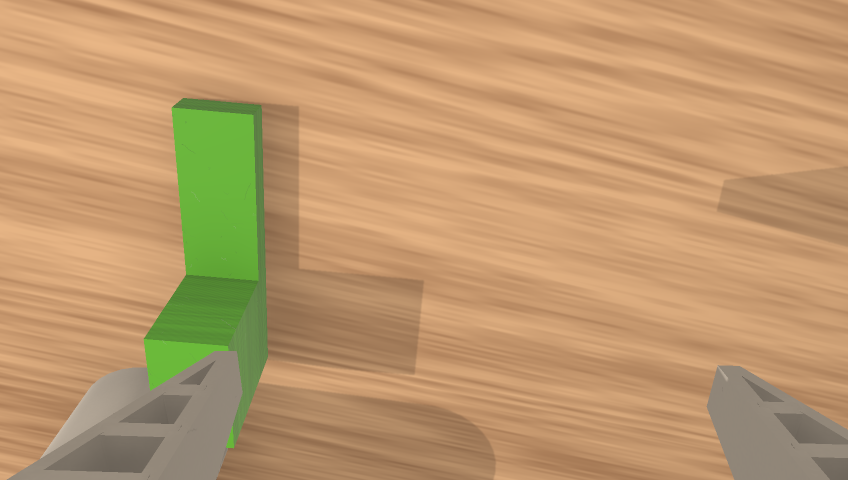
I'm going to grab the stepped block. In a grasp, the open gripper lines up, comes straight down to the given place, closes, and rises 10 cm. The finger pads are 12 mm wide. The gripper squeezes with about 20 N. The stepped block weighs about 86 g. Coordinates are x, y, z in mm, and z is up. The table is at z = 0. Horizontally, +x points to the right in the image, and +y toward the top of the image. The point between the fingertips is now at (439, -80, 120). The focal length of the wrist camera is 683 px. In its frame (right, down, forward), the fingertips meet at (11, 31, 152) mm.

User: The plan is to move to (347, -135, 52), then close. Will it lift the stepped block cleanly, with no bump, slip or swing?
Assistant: Yes

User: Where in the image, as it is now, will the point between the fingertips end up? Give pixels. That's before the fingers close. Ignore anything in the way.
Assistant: (197, 372)
